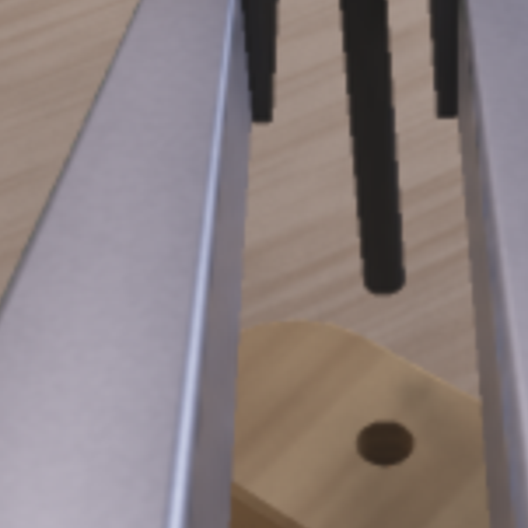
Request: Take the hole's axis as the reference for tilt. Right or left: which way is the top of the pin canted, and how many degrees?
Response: Left, 2.0 degrees

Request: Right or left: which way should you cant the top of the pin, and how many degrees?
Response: Right, 2.0 degrees

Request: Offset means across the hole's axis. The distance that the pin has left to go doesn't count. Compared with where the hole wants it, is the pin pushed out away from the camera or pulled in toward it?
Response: Pushed out

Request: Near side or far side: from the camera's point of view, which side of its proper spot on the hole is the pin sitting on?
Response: Far side

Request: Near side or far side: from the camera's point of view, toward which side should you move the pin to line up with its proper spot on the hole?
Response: Near side

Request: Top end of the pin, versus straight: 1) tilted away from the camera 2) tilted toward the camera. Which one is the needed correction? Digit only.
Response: 2

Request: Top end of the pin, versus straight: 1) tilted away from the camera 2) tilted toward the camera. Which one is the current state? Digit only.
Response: 1
